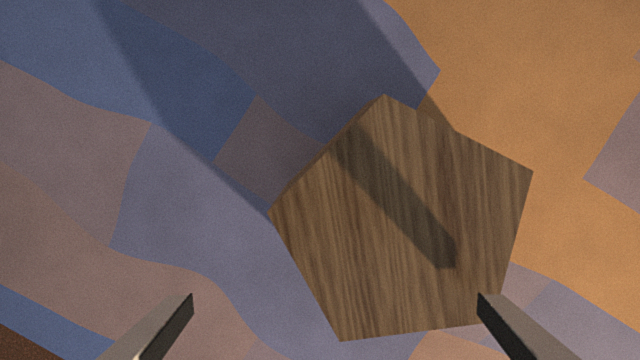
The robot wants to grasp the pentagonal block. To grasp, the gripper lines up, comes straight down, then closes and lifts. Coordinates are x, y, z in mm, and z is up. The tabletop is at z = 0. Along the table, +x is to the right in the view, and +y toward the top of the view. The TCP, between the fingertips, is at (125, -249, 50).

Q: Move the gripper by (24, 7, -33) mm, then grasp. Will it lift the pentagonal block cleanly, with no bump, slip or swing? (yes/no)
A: yes

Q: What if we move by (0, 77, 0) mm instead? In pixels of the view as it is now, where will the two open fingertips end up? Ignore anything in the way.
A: (175, 56) and (500, 47)

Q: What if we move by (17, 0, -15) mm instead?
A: (255, 281) and (506, 281)

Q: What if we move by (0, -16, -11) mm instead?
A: (208, 327) and (459, 328)
